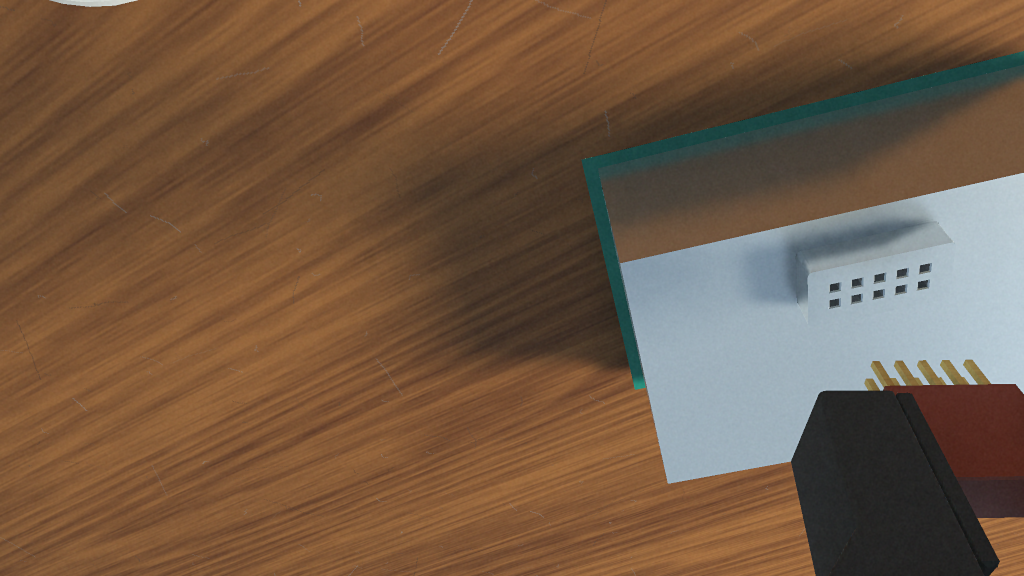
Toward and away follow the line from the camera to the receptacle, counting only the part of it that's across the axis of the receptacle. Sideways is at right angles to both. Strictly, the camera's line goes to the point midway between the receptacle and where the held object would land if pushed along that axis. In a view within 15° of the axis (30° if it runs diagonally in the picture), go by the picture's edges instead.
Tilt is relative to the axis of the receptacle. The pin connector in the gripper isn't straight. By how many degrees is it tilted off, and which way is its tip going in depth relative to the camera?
3°, tip away from the camera

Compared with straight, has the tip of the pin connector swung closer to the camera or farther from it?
farther

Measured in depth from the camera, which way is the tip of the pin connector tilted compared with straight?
Away from the camera

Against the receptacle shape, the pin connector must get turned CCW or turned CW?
CCW

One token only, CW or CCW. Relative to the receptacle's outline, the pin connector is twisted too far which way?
CW

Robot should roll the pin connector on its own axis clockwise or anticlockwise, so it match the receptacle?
anticlockwise

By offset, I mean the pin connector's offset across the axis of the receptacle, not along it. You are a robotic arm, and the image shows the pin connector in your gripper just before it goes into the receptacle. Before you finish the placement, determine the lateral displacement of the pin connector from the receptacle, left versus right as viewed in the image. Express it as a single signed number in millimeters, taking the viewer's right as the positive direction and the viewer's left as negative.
-2.0 mm

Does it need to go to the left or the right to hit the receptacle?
right

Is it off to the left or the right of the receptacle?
left

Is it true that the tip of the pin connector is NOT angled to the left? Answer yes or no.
no

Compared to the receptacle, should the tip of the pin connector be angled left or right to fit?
Right.

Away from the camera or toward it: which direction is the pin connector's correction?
Toward the camera.
